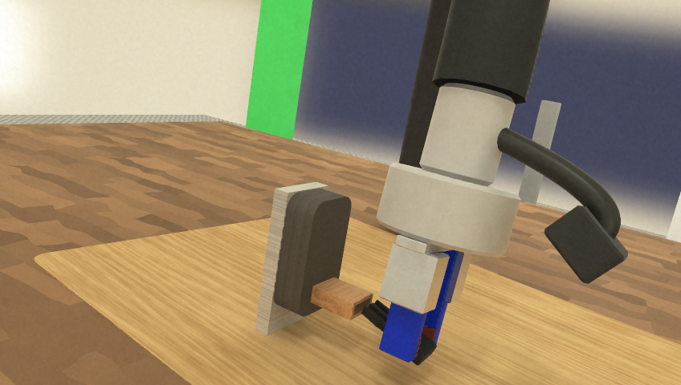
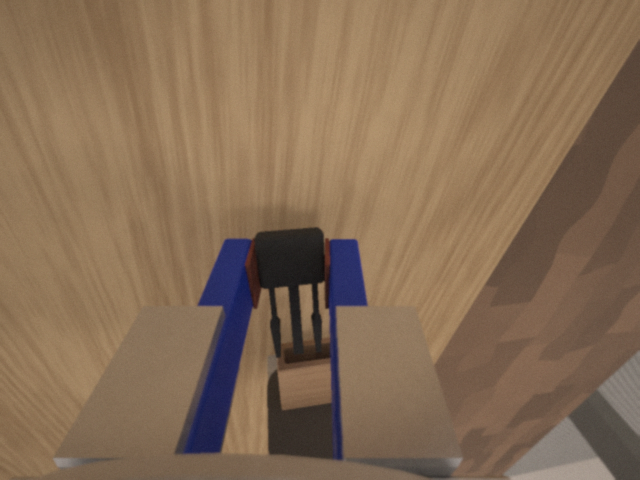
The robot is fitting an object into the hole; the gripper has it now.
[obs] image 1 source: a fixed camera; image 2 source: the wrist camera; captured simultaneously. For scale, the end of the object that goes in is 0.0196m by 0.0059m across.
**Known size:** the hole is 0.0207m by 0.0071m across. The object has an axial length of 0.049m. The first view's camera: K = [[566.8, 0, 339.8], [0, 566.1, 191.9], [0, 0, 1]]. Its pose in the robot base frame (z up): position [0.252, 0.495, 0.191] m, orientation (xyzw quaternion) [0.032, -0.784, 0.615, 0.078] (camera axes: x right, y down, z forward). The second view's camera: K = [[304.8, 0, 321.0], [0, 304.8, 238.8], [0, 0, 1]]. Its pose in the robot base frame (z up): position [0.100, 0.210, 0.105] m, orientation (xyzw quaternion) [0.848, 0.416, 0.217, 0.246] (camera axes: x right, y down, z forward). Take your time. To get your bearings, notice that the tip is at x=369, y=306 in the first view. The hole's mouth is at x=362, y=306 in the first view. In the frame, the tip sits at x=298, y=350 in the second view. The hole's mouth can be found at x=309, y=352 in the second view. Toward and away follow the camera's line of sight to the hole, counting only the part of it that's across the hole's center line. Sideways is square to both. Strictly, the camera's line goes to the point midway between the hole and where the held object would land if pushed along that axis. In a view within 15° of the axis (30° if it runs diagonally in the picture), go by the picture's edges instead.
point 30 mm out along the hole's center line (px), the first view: x=402, y=323
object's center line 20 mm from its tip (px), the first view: x=392, y=325
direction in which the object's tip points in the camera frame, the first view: [-0.73, -0.56, 0.39]
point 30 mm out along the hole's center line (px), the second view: x=309, y=302
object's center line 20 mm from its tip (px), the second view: x=294, y=305
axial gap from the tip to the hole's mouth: 3.0 mm
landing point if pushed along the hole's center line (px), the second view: x=298, y=354
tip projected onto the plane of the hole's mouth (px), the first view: x=365, y=304
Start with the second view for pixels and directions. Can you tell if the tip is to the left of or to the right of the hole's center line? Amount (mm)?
4.3 mm left
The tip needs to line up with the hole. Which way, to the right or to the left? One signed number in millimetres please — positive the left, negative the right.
-4.3
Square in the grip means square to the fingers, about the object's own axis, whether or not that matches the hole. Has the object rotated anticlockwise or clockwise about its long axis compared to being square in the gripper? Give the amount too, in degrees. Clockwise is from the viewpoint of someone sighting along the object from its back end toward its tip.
8° anticlockwise
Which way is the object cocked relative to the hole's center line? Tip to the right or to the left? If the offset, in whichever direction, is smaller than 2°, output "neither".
right
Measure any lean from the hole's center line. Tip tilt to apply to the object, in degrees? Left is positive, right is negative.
+3°
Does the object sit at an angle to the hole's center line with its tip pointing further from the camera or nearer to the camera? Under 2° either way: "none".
nearer
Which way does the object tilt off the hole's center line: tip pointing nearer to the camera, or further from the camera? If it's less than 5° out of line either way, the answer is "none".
nearer
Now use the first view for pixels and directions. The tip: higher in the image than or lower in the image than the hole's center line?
higher
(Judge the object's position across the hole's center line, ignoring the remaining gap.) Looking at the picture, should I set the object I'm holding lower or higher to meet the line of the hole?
lower
